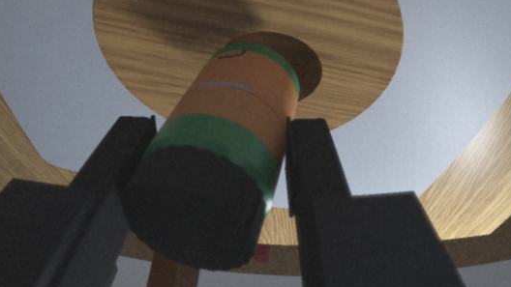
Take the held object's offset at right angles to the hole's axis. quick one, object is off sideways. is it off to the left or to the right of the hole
to the left
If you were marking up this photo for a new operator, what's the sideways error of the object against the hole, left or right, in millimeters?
Left, 5.7 mm
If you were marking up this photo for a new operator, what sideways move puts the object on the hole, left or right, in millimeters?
Right, 5.7 mm
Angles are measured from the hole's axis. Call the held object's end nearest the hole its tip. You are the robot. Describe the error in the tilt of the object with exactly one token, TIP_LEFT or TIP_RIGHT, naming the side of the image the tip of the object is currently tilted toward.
TIP_RIGHT
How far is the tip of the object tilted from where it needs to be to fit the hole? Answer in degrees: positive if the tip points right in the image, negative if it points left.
+9°
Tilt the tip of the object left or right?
Left
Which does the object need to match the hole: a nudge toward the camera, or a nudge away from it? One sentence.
It needs a nudge away from the camera.
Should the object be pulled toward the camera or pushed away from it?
pushed
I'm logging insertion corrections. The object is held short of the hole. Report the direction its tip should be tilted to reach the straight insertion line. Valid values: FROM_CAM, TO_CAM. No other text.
TO_CAM
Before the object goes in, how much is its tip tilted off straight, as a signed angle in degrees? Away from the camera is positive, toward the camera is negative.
+16°
